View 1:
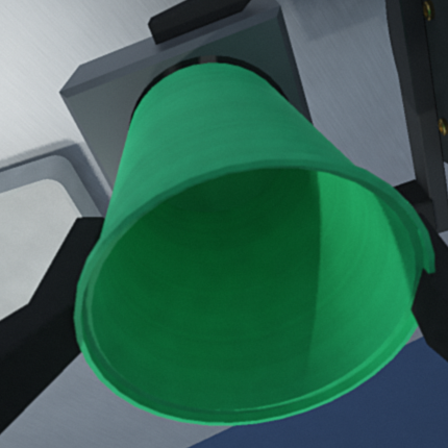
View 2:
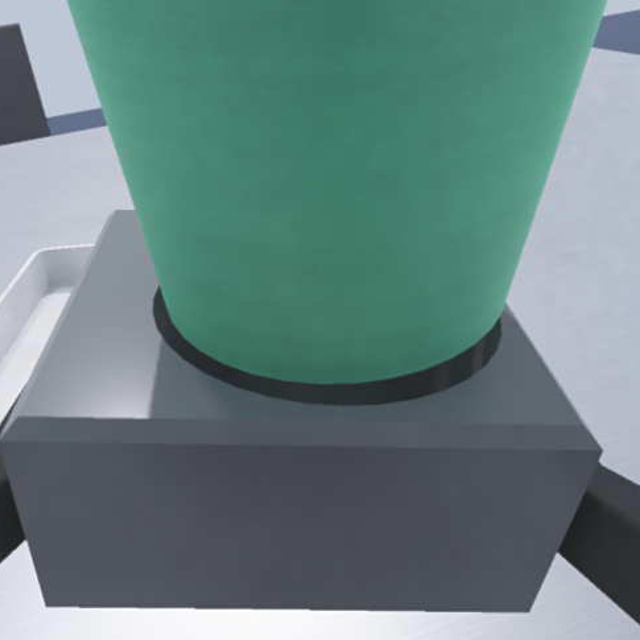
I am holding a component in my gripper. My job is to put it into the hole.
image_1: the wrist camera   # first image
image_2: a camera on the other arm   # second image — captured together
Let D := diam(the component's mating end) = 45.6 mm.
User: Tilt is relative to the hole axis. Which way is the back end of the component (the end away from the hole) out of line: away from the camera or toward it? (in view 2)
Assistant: Toward it

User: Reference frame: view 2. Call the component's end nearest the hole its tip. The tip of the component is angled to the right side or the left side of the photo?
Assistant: It is angled to the right side.

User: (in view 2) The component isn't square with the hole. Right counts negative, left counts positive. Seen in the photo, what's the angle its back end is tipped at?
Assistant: 5.0°

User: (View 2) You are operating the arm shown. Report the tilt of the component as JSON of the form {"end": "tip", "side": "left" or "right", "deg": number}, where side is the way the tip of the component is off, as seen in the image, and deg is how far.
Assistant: {"end": "tip", "side": "right", "deg": 5.0}
